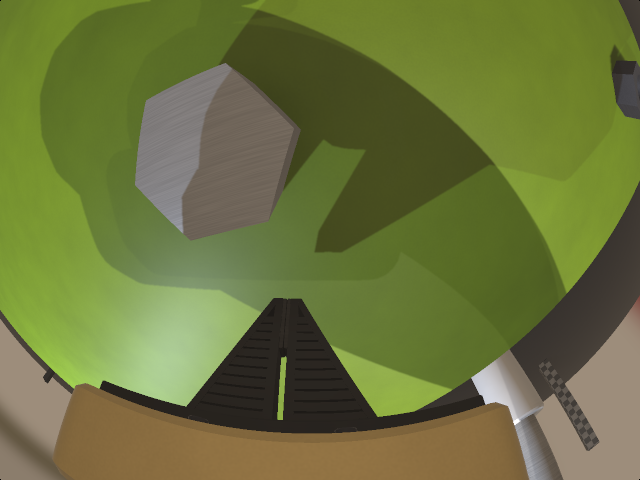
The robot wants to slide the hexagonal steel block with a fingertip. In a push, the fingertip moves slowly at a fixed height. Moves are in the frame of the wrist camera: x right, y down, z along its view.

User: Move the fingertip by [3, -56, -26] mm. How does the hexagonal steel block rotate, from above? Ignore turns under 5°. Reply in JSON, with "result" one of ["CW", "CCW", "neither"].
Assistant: {"result": "CCW"}

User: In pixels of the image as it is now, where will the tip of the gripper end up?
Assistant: [287, 138]

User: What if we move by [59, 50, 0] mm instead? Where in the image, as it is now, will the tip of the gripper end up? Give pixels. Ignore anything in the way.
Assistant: [417, 398]
